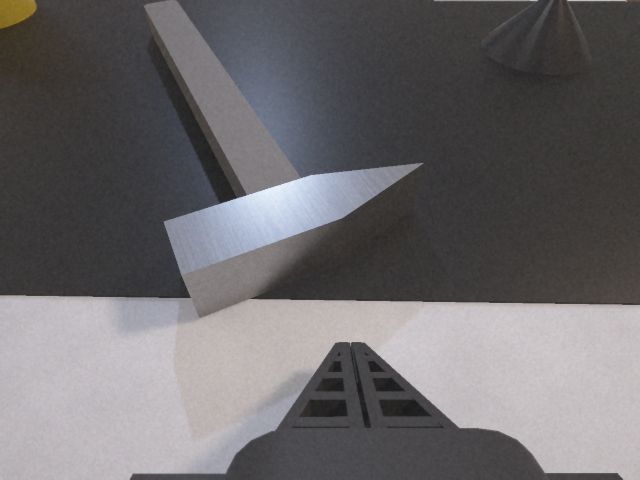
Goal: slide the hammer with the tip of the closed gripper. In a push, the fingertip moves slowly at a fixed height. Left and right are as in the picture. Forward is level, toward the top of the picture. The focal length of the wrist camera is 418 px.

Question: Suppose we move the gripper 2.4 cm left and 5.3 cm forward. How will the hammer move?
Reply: It slides along with almost no turn.

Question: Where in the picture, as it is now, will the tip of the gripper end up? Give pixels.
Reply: (287, 236)

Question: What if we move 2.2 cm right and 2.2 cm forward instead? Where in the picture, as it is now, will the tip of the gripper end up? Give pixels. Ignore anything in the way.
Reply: (405, 297)

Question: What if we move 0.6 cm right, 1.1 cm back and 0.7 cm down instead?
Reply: (367, 391)

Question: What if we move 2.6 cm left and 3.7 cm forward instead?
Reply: (281, 265)
